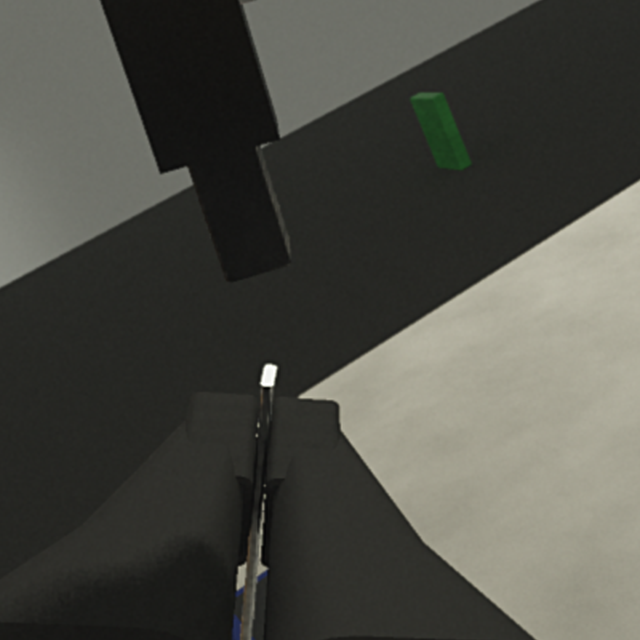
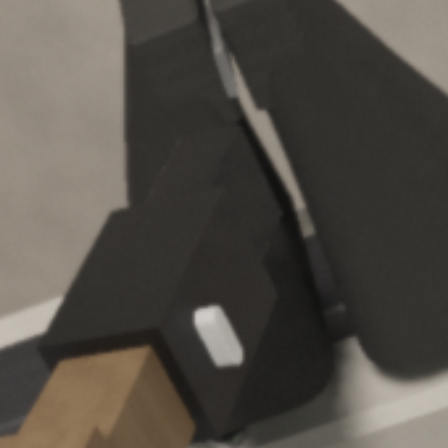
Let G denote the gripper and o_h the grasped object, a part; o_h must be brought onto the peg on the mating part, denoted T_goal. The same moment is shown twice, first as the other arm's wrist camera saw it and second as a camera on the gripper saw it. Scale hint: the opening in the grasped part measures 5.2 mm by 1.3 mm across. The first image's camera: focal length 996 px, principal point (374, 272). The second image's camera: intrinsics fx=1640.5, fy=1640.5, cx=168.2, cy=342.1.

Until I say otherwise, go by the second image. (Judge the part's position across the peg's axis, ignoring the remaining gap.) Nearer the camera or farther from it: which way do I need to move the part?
Nearer the camera.

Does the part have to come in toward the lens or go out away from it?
in

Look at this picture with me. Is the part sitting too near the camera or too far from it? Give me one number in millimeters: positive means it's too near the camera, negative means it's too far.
-3 mm

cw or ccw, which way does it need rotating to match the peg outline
cw

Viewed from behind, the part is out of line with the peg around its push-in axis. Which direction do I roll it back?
Clockwise

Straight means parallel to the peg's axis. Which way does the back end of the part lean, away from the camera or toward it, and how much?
Away from the camera, 3 degrees.

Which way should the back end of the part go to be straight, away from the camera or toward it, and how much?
Toward the camera, 3 degrees.

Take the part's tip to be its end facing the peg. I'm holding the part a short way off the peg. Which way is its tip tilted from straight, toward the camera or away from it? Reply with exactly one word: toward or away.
toward

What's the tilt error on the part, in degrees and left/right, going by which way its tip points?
21° right

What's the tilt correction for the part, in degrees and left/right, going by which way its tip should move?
21° left

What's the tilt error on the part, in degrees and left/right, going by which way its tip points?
21° right

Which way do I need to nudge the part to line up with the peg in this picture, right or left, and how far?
Right, 1 mm
